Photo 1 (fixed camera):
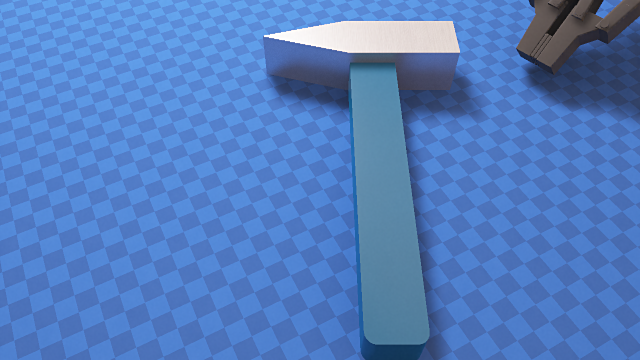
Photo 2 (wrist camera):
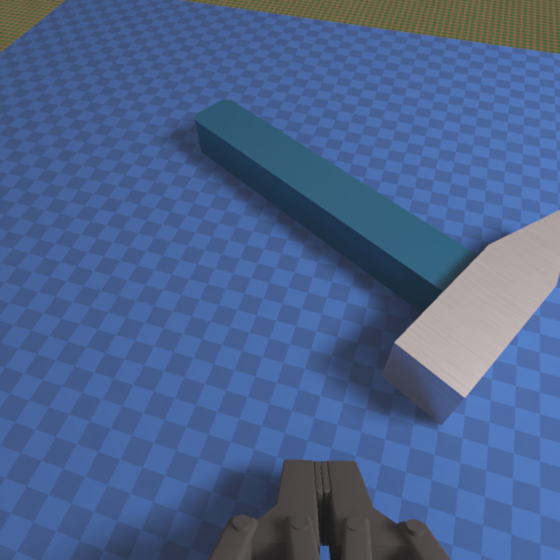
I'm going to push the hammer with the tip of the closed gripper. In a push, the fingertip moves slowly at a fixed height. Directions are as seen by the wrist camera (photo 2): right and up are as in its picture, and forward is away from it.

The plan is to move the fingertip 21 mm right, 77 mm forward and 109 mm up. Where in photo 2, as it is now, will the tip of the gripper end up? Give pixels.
(348, 195)

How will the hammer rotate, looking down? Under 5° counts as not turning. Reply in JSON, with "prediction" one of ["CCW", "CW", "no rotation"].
{"prediction": "CW"}
